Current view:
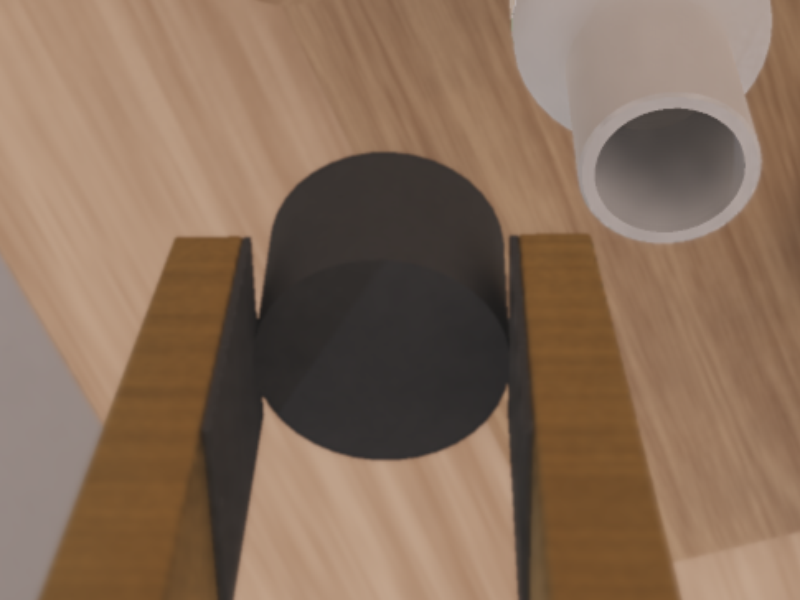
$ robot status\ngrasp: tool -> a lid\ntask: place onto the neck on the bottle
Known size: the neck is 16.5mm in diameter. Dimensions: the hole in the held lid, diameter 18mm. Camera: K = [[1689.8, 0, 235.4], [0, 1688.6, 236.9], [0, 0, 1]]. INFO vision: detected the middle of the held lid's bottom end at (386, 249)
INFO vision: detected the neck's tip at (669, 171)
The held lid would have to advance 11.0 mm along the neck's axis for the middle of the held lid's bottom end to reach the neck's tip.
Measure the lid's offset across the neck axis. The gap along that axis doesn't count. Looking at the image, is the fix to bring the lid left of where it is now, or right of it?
The fix is to bring it right.
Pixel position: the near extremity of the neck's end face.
(667, 94)
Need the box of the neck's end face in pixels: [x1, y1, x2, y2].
[578, 93, 761, 245]
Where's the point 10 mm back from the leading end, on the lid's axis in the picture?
(382, 317)
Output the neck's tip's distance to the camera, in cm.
16.1 cm
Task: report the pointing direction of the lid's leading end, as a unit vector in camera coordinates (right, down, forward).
[0.10, -0.56, 0.82]
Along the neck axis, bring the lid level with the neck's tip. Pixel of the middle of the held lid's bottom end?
(389, 182)
